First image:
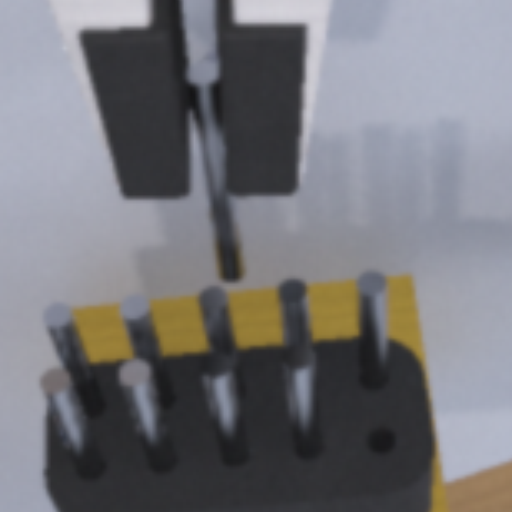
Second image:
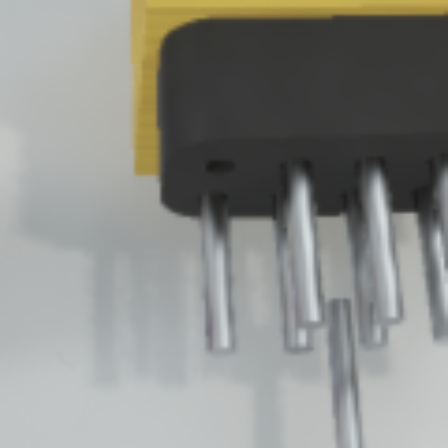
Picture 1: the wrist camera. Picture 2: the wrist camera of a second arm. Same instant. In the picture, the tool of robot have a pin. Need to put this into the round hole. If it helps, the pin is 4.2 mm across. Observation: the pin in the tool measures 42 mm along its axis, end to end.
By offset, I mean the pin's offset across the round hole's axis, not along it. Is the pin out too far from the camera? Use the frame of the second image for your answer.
Yes
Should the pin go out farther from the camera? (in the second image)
No
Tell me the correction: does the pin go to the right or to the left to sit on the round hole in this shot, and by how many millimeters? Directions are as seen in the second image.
To the left, 16 millimeters
